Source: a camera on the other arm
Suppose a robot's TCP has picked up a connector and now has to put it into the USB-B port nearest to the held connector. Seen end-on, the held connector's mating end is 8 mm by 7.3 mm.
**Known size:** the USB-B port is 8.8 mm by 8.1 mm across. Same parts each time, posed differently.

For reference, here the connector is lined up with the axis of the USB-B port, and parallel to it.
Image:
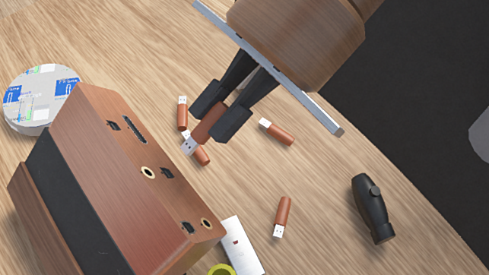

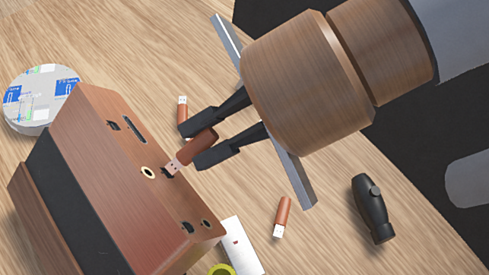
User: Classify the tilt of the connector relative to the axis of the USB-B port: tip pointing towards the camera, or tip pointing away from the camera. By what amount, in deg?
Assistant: 4° away
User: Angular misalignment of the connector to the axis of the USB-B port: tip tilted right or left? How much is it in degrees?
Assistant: 9° left

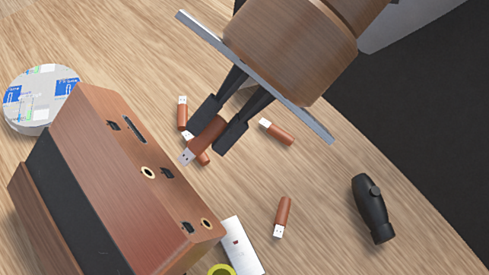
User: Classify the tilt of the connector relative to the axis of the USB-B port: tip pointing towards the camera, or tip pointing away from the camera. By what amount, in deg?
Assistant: 2° towards
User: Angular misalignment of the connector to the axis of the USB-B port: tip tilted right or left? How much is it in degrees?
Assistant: 1° left
